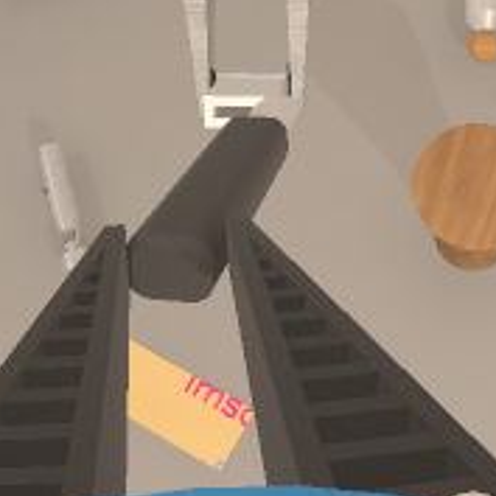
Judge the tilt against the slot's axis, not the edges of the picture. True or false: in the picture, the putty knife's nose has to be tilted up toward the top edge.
False
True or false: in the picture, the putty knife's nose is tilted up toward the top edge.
True
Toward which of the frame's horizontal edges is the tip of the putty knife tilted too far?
Toward the top edge
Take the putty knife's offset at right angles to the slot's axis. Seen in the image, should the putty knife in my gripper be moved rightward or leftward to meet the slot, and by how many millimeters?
Leftward, 14.4 mm
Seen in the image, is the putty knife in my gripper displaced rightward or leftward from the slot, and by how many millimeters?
Rightward, 14.4 mm
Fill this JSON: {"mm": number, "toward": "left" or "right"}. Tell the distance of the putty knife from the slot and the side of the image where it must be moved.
{"mm": 14.4, "toward": "left"}
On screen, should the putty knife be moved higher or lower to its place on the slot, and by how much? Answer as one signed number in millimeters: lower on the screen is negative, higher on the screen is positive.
-7.0 mm
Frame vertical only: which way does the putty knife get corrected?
Toward the bottom
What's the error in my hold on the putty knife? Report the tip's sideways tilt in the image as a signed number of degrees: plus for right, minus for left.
3°
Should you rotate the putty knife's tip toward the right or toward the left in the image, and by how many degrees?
Toward the left, 3°
